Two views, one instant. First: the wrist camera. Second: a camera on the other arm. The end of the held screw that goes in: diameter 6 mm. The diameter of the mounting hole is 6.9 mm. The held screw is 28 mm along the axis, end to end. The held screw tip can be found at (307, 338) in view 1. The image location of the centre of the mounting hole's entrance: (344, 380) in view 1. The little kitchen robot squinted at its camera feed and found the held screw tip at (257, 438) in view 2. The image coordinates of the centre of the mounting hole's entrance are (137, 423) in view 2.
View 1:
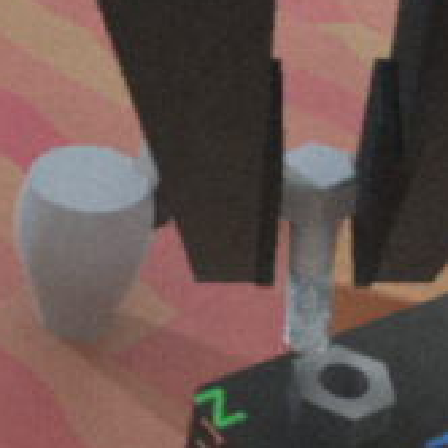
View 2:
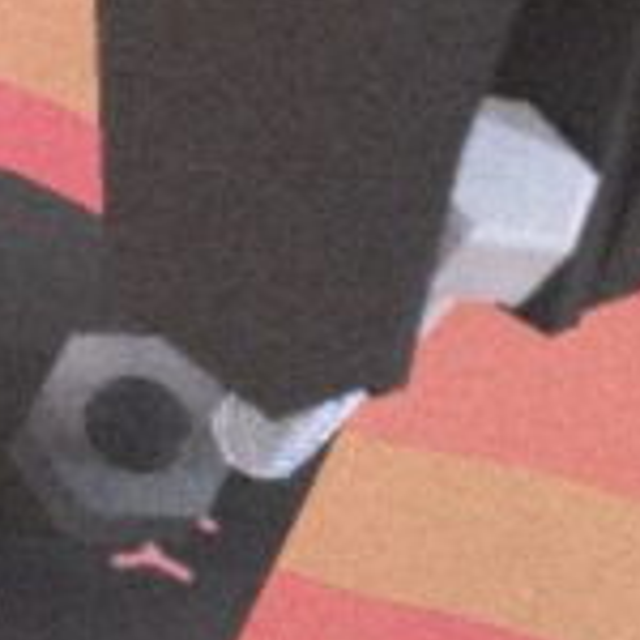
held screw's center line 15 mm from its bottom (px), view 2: (375, 304)
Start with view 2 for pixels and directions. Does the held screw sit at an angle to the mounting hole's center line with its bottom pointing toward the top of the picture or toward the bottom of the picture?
down
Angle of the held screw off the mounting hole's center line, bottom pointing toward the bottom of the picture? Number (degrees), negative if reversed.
+6
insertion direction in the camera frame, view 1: [-0.14, 0.82, 0.56]
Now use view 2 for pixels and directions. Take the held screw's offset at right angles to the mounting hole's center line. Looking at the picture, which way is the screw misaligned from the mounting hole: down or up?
Down
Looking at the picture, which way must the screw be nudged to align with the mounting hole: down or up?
Up
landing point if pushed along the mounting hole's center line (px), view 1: (303, 353)
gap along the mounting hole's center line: 3 mm
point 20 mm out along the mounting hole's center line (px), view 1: (376, 257)
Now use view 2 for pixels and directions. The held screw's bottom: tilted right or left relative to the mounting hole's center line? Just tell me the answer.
left
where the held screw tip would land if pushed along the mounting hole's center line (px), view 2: (242, 455)
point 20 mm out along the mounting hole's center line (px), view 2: (243, 273)
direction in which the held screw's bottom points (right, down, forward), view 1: [0.00, 0.79, 0.61]
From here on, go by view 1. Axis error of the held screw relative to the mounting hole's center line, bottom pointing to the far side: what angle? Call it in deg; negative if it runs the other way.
+5
